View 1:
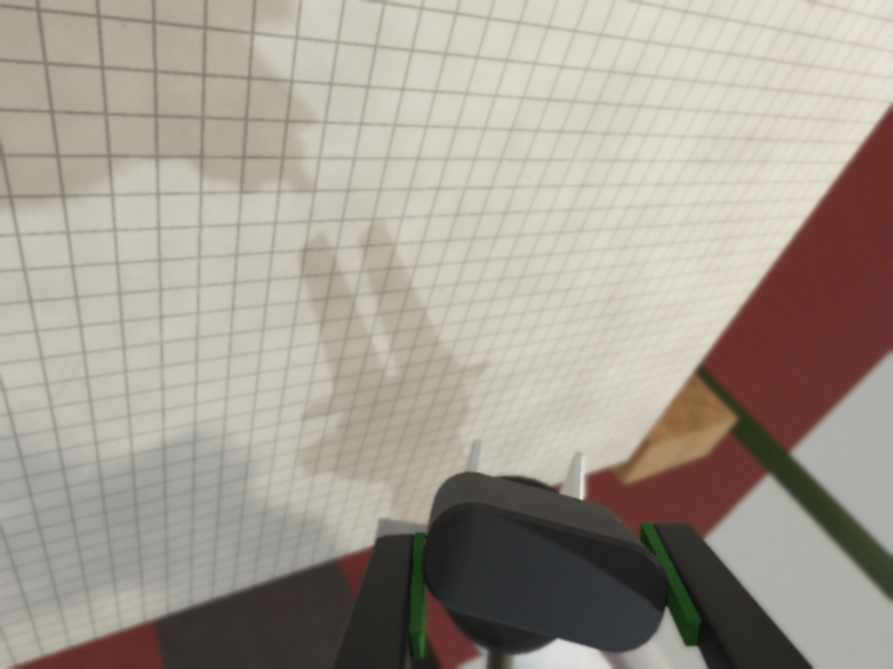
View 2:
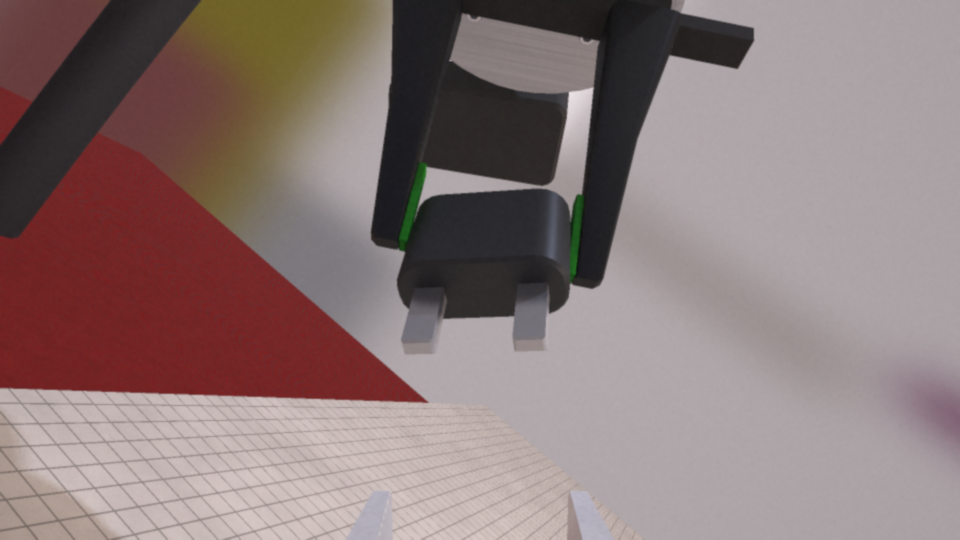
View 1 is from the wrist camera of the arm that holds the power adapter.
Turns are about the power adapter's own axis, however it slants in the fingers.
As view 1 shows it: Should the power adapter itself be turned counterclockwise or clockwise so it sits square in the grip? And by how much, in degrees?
17° counterclockwise
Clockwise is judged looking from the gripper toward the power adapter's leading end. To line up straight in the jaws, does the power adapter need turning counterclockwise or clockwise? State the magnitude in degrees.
17° counterclockwise
